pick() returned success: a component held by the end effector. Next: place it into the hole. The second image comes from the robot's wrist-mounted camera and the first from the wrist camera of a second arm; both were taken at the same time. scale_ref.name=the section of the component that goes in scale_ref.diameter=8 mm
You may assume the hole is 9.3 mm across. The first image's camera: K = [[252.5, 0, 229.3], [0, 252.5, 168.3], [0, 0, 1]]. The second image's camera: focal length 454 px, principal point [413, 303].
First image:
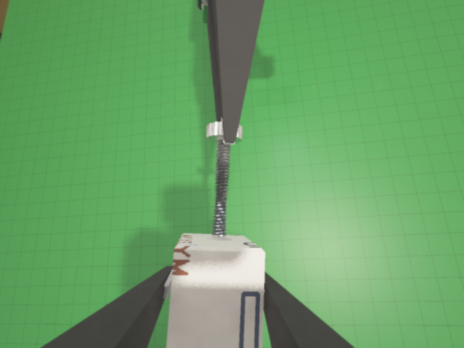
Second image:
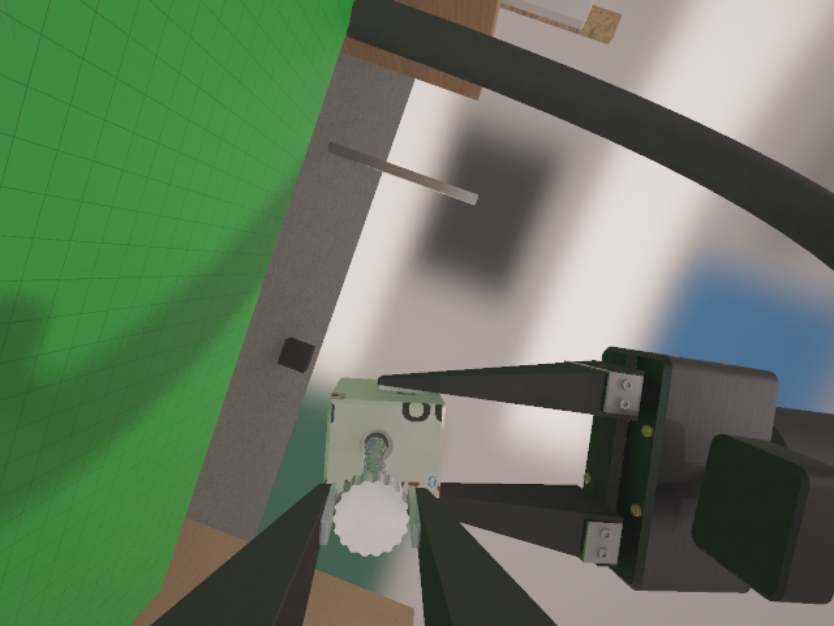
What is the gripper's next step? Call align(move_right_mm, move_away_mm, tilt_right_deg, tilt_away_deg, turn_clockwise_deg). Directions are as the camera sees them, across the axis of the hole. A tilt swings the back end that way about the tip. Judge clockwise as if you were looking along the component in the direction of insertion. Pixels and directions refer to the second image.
align(0.1, 0.0, 0, 0, 0)
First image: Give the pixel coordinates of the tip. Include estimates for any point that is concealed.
[219, 236]
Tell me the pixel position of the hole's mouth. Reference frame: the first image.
[218, 238]
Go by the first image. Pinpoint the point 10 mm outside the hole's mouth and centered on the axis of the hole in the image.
[220, 218]
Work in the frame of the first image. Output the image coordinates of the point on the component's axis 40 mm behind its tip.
[223, 156]
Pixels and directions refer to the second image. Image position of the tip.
[375, 447]
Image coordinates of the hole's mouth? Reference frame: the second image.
[376, 445]
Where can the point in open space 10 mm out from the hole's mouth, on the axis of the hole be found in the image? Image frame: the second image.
[375, 454]
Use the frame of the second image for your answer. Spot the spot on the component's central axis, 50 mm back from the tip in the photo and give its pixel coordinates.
[372, 508]
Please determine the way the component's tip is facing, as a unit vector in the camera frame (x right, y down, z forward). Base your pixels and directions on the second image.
[-0.06, -0.01, 1.00]
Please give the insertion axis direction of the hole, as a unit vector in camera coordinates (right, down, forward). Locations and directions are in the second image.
[-0.06, 0.00, 1.00]
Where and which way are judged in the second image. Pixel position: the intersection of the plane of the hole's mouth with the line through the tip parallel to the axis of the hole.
[375, 445]
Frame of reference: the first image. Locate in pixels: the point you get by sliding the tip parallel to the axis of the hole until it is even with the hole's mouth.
[218, 238]
